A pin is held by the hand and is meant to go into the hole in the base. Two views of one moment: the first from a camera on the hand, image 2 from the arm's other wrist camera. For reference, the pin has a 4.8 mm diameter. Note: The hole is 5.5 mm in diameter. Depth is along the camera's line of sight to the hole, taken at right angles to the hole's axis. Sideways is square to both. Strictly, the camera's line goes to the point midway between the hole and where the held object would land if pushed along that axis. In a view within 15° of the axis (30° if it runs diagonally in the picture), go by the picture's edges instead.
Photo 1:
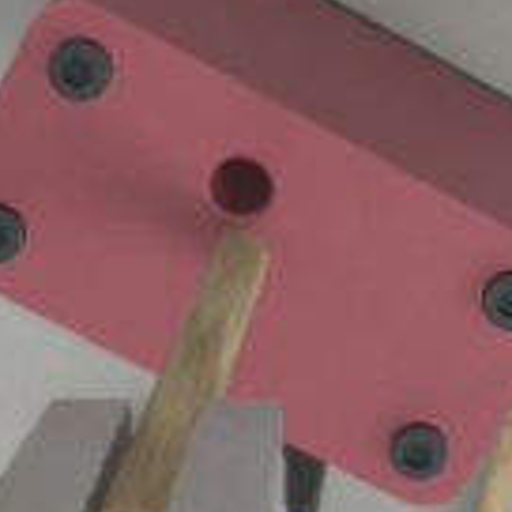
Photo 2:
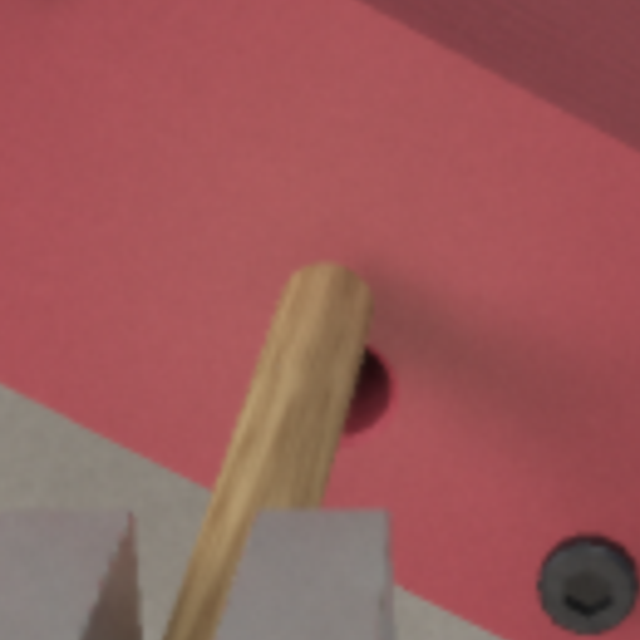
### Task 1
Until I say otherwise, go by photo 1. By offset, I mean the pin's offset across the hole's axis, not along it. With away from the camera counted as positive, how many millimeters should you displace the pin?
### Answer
-5.2 mm
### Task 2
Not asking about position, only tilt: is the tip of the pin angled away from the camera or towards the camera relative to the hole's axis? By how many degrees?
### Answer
1° away
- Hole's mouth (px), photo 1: x=239, y=188
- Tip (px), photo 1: x=240, y=255
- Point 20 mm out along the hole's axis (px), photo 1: x=207, y=269
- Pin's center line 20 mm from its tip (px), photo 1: x=208, y=338
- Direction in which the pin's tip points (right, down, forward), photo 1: [0.00, -0.29, 0.96]
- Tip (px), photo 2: x=327, y=306
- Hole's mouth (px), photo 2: x=338, y=392
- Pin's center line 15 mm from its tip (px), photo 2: x=288, y=432
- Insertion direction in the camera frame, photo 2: [0.00, -0.33, 0.94]
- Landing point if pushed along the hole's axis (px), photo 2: x=331, y=293
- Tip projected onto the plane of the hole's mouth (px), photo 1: x=243, y=248
